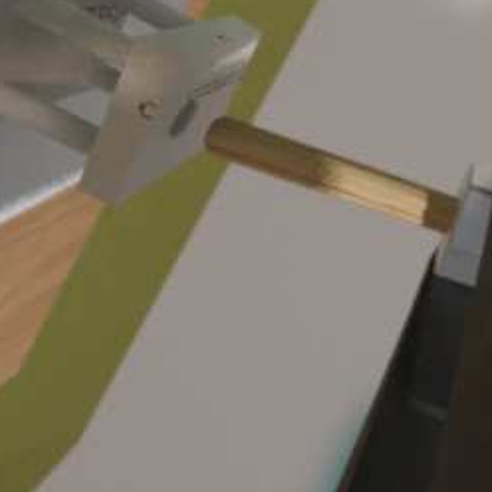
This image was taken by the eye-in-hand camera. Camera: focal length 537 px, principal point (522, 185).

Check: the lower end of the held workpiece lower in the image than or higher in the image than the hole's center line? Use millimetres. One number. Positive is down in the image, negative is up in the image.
-0.1
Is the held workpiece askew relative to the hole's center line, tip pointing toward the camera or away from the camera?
away
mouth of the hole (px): (184, 119)
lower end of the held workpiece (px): (212, 133)
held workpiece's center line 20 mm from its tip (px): (328, 173)
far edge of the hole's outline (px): (190, 122)
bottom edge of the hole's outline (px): (171, 138)
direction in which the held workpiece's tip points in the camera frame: [-0.92, -0.34, -0.19]
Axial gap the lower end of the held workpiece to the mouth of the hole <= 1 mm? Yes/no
no
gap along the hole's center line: 5.7 mm
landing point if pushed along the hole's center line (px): (179, 116)
